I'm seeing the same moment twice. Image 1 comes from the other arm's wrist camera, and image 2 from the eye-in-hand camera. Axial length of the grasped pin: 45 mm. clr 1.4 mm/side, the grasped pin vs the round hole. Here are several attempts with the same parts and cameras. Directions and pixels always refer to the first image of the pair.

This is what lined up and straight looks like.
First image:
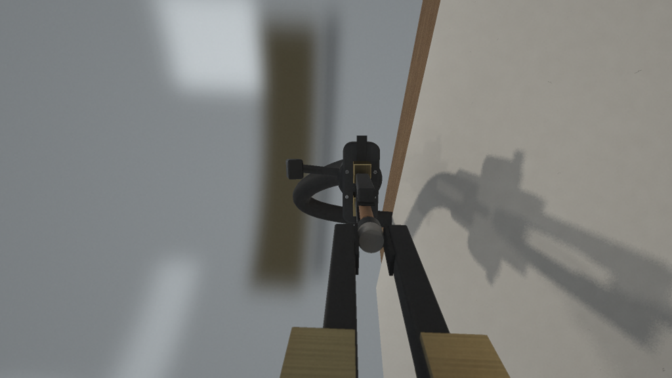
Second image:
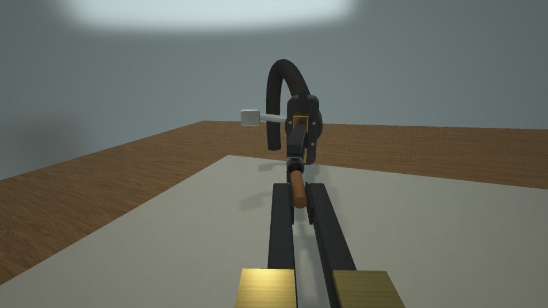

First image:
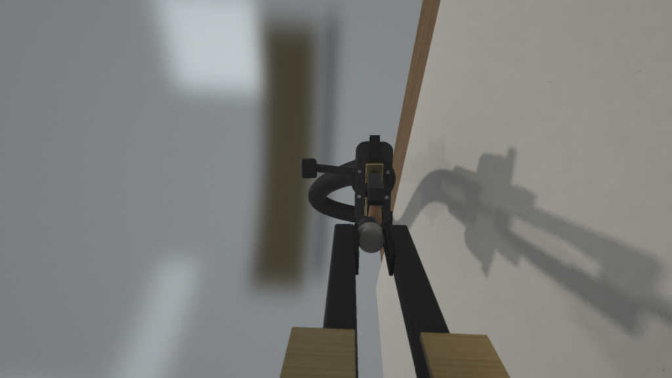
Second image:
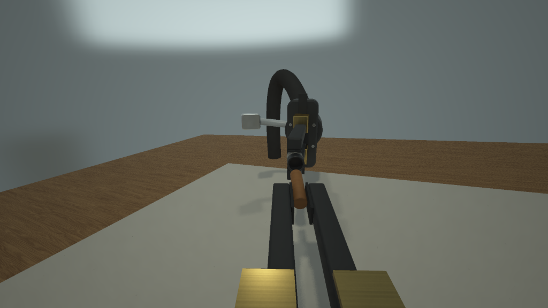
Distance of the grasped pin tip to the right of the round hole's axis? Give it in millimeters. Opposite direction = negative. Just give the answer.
5.4

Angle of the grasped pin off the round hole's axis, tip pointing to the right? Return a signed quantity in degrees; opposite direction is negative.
-5.9

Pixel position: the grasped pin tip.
[374, 221]

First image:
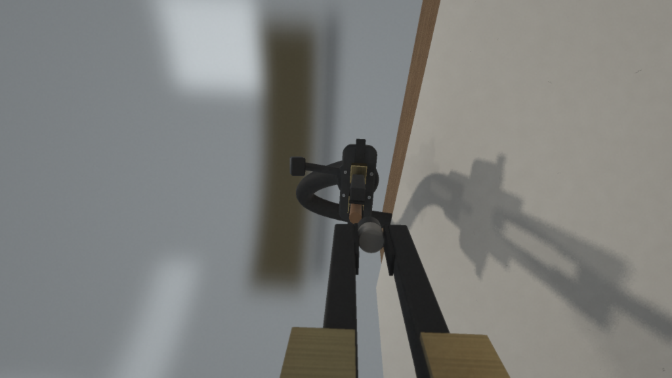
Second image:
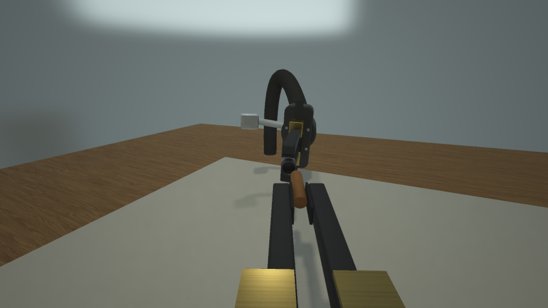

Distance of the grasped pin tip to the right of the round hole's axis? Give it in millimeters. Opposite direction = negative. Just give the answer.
-9.7

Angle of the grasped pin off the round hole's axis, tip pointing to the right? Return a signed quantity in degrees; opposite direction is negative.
-2.1

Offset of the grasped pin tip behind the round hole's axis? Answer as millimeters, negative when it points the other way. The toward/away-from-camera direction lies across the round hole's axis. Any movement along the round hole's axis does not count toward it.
3.9

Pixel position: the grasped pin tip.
[355, 218]
